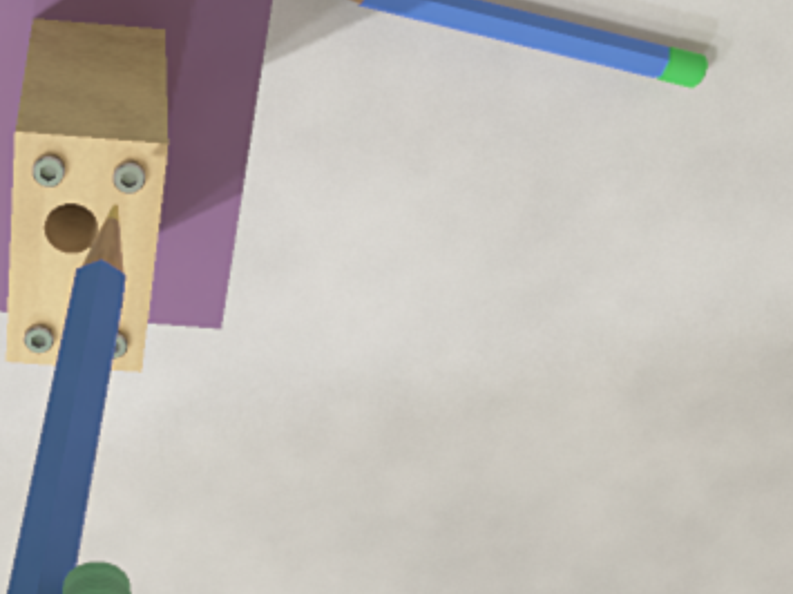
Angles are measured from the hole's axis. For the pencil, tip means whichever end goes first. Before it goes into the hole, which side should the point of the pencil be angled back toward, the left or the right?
It should be angled back toward the left.
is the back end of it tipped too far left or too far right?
left
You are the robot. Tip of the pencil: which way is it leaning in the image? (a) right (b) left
a
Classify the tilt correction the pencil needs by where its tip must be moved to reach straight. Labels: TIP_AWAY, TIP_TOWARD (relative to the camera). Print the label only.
TIP_AWAY
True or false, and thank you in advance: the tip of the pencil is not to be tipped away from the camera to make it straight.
False
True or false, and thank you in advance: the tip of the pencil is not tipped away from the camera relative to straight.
True
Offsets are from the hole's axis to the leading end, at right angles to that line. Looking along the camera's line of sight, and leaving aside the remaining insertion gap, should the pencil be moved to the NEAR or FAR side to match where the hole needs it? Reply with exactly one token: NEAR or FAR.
FAR
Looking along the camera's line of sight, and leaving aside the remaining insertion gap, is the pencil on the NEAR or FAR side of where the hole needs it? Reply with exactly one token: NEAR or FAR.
NEAR
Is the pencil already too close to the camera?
Yes
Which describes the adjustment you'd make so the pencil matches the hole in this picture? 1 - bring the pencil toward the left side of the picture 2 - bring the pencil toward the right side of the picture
1
